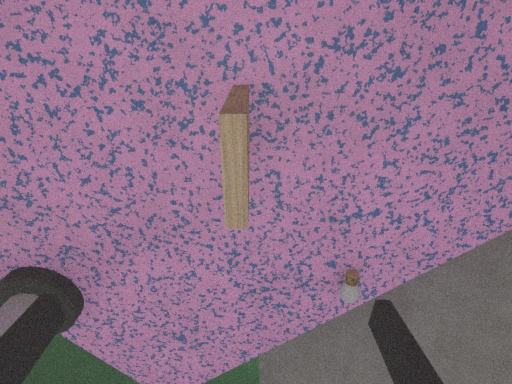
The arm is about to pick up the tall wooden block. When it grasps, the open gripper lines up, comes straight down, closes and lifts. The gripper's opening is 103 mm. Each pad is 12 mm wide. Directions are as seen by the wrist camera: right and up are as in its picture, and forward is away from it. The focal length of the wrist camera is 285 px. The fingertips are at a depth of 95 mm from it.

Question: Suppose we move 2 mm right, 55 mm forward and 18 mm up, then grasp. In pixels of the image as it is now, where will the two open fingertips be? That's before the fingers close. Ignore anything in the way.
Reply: (136, 229) and (332, 233)

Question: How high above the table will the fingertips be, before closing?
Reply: 121 mm

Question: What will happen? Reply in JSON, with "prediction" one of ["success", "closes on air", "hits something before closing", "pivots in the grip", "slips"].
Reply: {"prediction": "closes on air"}
